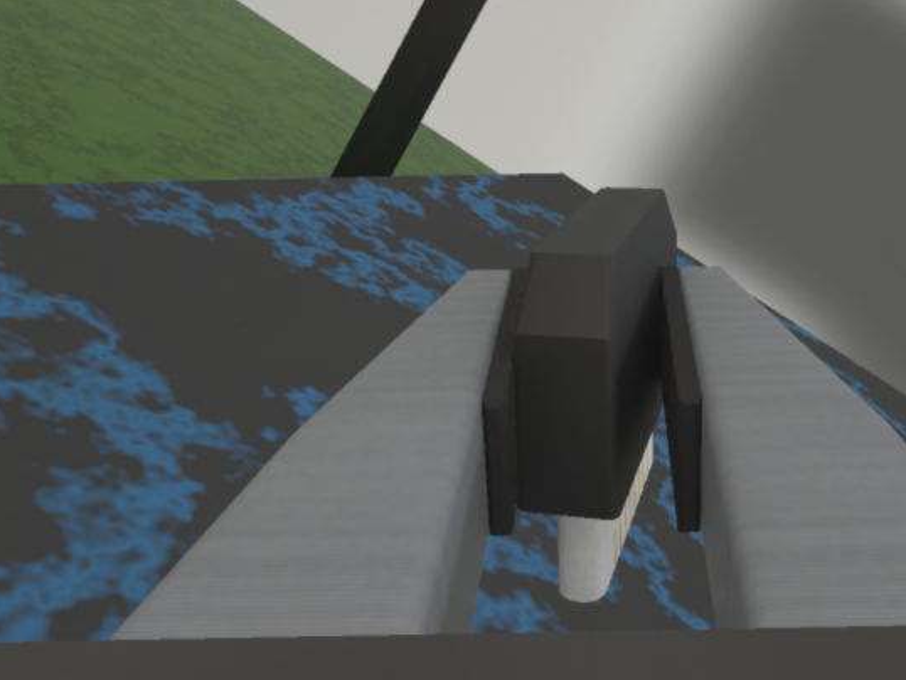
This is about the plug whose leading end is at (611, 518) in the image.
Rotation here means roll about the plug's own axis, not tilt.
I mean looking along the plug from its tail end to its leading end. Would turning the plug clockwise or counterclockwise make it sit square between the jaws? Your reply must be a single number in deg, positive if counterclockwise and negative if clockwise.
12
